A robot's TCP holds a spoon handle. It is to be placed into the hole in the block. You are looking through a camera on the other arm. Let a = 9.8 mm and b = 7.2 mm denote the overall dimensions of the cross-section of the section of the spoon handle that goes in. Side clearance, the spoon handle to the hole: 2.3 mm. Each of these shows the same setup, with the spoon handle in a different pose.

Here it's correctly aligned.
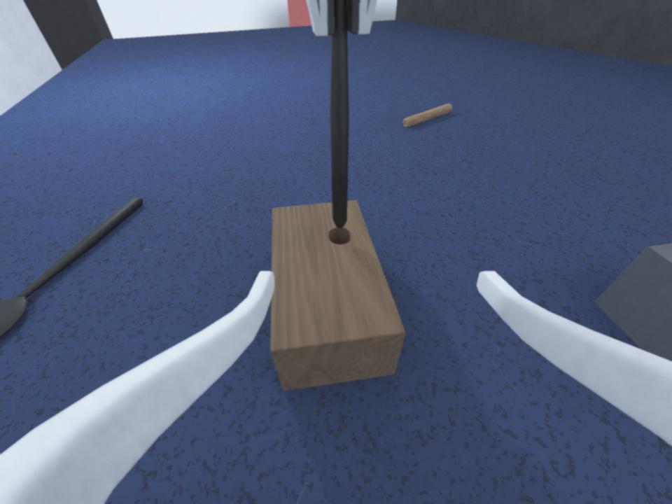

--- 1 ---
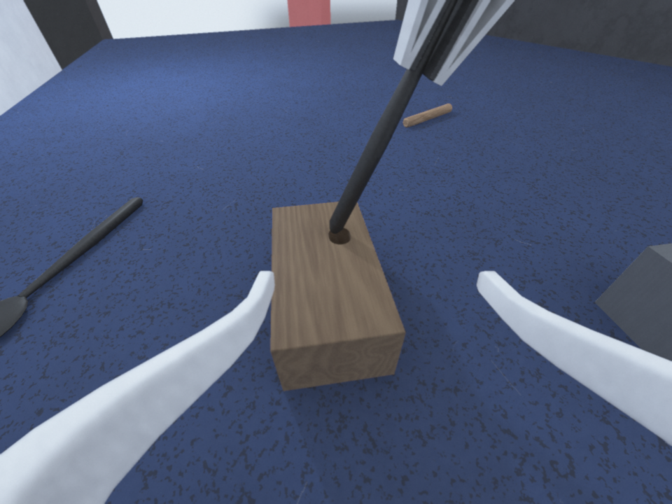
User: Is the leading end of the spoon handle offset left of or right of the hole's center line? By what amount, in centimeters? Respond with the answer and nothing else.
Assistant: 0.3 cm left

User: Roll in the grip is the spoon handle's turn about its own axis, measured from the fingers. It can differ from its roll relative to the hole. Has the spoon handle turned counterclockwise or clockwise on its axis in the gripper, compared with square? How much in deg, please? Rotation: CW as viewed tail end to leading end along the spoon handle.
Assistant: 10° counterclockwise

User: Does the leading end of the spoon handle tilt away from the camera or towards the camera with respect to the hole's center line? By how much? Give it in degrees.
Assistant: 2° towards
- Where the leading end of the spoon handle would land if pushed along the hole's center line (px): [333, 231]
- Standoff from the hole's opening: 0.1 cm

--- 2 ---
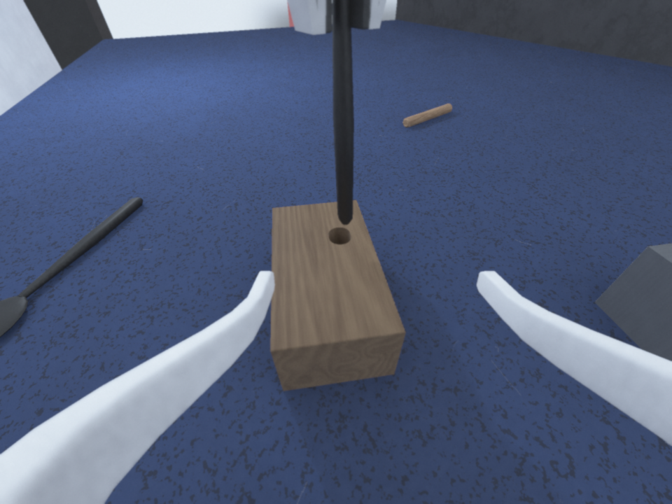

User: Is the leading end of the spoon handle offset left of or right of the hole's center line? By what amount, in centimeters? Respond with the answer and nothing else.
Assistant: 0.3 cm right

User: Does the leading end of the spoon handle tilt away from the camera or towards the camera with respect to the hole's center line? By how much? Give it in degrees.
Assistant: 10° away
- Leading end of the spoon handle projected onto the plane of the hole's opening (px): [344, 238]
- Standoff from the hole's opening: 1.2 cm

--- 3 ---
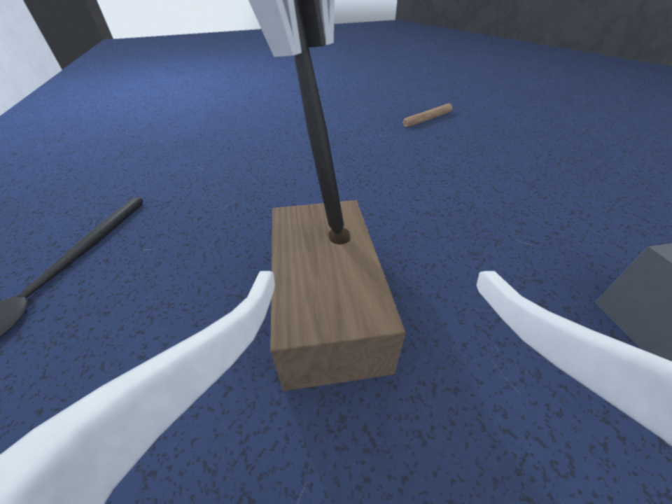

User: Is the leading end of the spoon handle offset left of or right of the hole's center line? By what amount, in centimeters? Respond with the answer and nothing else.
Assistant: 0.1 cm left

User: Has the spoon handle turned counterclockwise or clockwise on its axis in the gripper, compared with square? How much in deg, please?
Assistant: 17° clockwise

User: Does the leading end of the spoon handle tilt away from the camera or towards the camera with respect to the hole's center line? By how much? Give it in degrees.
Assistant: 3° towards
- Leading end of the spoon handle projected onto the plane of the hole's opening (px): [337, 234]
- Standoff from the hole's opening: 0.3 cm

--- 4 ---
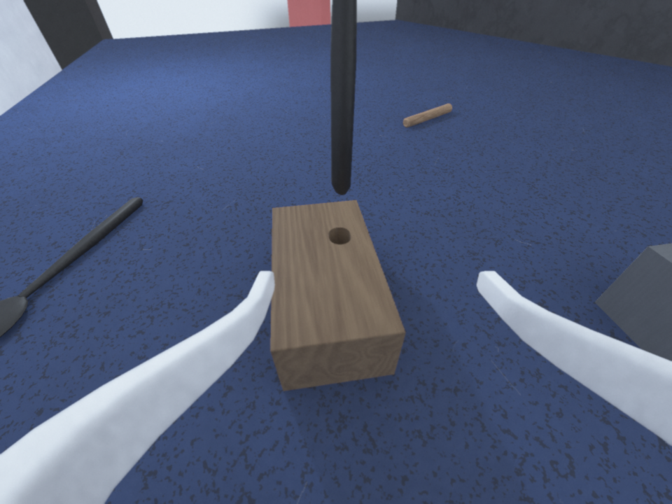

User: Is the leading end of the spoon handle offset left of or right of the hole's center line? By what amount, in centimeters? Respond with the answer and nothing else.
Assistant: 0.1 cm right

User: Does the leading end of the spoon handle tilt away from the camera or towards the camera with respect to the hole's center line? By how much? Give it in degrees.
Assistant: 2° away
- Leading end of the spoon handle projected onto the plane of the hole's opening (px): [340, 238]
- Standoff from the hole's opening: 2.8 cm

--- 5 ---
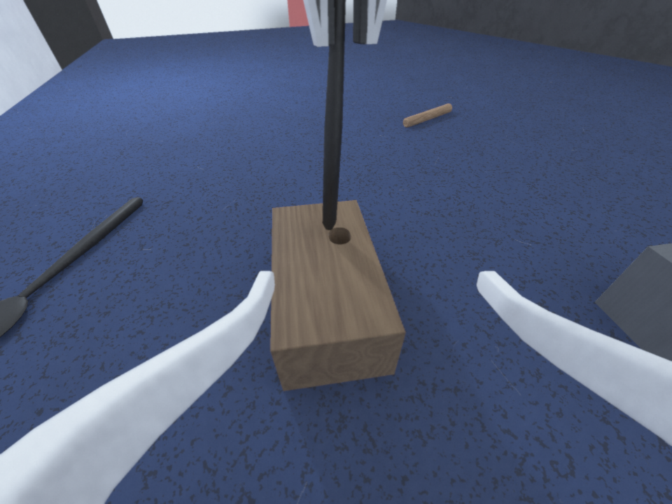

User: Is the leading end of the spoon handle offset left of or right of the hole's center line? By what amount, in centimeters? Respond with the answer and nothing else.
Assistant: 0.6 cm left

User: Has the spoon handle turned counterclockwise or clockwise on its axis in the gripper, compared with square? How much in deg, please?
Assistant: 18° clockwise

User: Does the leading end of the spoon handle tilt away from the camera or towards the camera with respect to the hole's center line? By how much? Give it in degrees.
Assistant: 1° away
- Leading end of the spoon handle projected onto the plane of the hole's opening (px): [329, 232]
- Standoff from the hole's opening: 0.4 cm

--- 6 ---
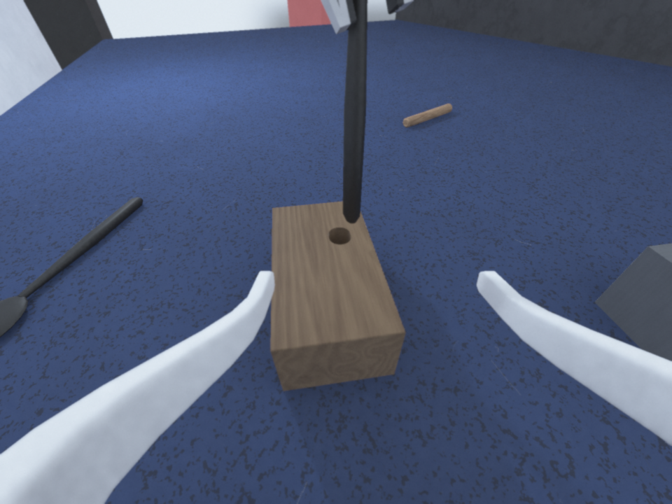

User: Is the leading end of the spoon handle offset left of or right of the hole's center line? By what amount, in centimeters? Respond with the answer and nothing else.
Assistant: 0.6 cm right

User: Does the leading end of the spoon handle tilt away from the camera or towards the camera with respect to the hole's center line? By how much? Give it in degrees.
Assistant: 3° towards
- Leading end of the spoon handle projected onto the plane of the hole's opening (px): [350, 234]
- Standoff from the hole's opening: 0.9 cm
